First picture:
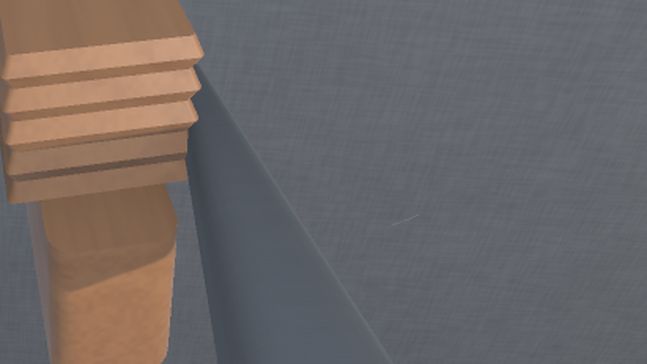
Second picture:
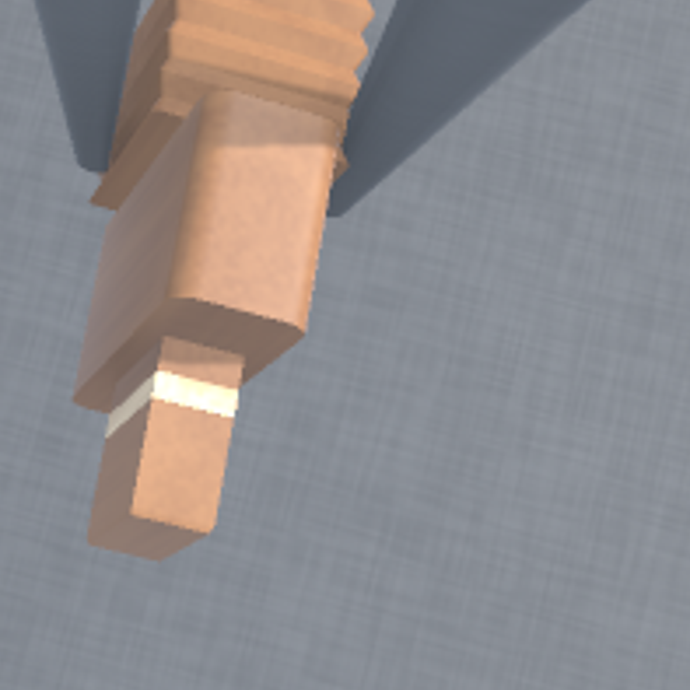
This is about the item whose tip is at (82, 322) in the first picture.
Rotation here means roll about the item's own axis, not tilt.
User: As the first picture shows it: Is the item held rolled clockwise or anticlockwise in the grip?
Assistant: Anticlockwise
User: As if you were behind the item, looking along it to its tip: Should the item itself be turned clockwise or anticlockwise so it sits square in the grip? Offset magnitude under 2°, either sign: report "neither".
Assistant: Clockwise
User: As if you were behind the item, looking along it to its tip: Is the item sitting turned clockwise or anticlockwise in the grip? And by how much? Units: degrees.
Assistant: Anticlockwise, 10°
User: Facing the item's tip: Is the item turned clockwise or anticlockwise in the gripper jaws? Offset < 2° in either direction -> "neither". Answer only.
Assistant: Clockwise
